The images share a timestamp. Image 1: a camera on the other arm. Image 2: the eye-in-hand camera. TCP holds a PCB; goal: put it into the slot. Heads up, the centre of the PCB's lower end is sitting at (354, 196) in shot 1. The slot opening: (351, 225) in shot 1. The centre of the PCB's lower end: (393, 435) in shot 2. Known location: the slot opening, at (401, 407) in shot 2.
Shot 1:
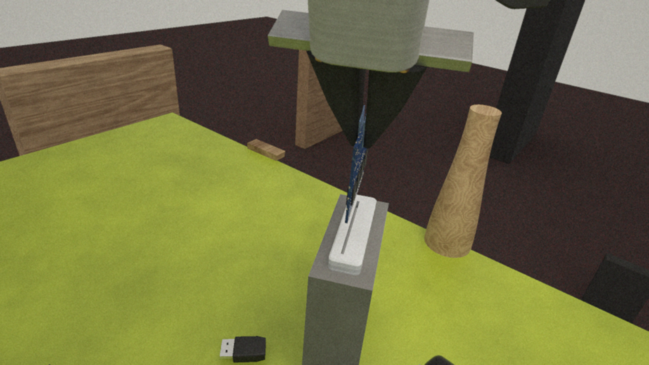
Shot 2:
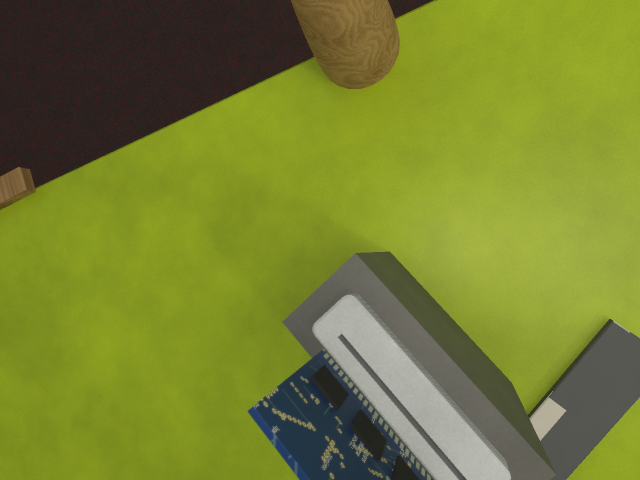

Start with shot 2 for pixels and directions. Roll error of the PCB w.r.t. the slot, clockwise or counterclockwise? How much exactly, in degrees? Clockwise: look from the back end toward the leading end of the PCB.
0°
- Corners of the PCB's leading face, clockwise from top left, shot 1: (360, 174), (363, 174), (347, 222), (344, 222)
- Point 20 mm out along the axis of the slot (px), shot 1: (354, 198)
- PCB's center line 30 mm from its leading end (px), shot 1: (360, 152)
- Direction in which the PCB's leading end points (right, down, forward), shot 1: [-0.07, 0.86, 0.51]
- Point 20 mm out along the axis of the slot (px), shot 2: (394, 433)
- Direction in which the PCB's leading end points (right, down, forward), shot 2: [0.28, 0.02, 0.96]
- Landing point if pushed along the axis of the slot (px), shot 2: (401, 407)
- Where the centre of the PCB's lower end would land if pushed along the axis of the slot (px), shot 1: (351, 225)
